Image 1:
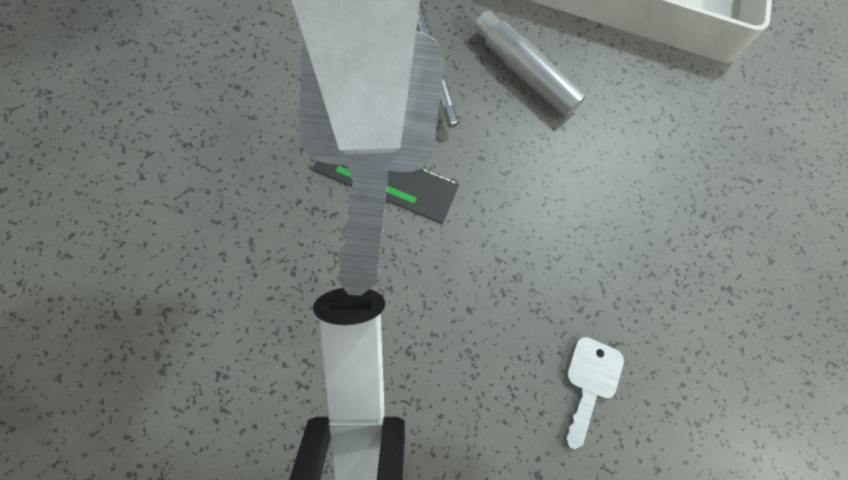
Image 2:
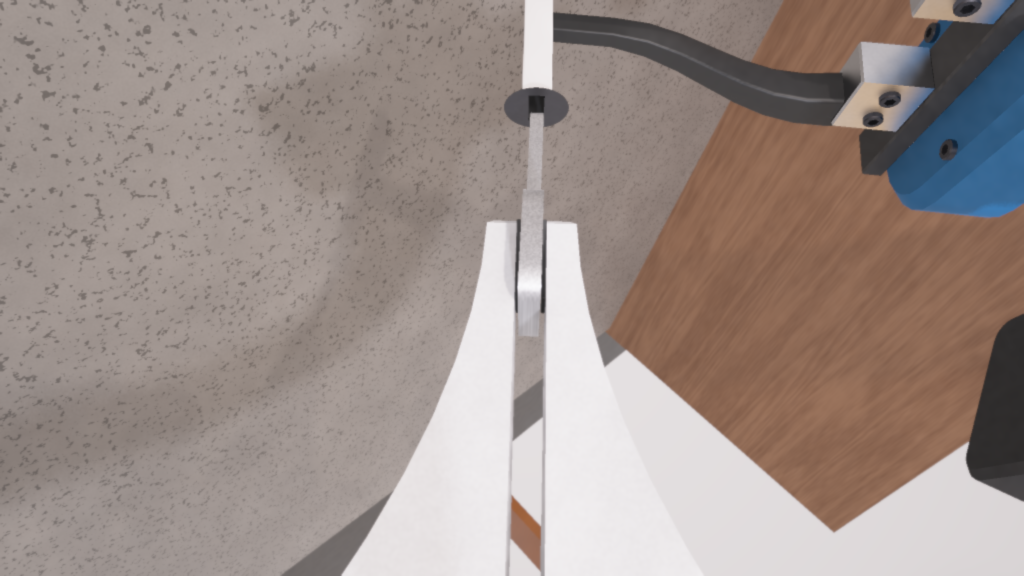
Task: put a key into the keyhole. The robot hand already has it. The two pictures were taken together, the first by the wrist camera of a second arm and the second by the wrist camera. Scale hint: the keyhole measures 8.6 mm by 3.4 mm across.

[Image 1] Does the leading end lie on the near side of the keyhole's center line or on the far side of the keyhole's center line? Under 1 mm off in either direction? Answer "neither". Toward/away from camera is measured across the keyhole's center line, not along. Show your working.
Image 1: leading end at (355, 291), keyhole at (349, 304)
Image 2: leading end at (537, 116), keyhole at (536, 108)
Let g be the gap along the axis, d the offset away from image 1's camera, and s the offset to the right in image 1
s ≈ 1.2 mm
In image 1 it looks 2.5 mm out along the axis: 0.85 g + 0.52 d = 2.5
In image 2 it looks 0.2 mm across the axis (right is positive): -0.99 d - 0.15 s = 0.2
Solving: g = 3.2 mm, d = -0.4 mm
Final answer: neither

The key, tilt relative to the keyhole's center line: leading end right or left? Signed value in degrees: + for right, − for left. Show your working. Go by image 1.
Leading end at (355, 291)
20 mm back along its center line: (363, 192)
If it were straight, that would be at (348, 192)
The difference has a component of 14.4 px right
At about 5.77 px/mm, that's 14.4 / 5.77 = 2.5 mm
Its back end leans asin(2.5 / 20) = 7° that way, so its leading end points left
Final answer: -7

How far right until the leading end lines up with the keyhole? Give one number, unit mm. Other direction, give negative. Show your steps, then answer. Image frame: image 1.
Leading end at (355, 291), keyhole at (349, 304)
Gap along the axis ≈ 3.1 mm
Pushed straight in, it lands at (356, 305)
Its miss has a component of 6.5 px right
Scale that way ≈ 5.24 px/mm
Offset = 6.5 / 5.24 = 1.2 mm
Final answer: -1.2
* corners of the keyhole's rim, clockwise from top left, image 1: (328, 300), (372, 300), (370, 309), (325, 309)
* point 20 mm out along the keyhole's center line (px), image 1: (342, 208)
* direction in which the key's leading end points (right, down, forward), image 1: [-0.12, 0.91, 0.40]
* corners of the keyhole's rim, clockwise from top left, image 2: (528, 95), (544, 95), (543, 120), (528, 120)
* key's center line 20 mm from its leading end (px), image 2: (533, 193)
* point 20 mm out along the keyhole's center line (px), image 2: (534, 190)
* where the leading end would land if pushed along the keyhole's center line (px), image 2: (537, 104)
